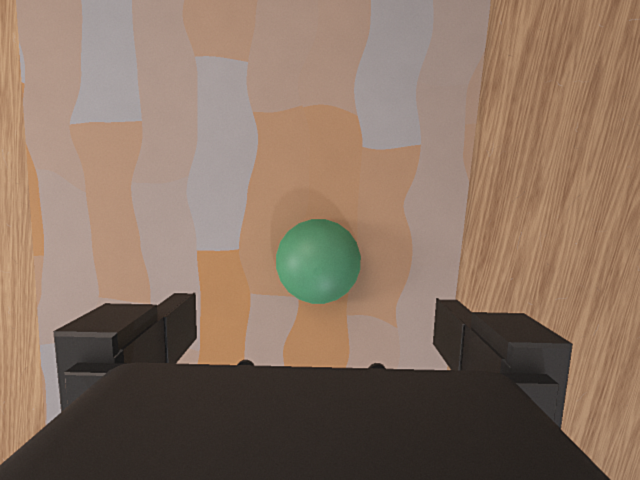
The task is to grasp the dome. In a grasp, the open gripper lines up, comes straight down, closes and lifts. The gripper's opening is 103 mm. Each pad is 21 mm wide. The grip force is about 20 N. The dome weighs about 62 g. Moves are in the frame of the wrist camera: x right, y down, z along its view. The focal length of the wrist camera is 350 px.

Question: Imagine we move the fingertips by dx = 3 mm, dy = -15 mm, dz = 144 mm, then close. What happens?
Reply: It's held firmly, and lifts cleanly.
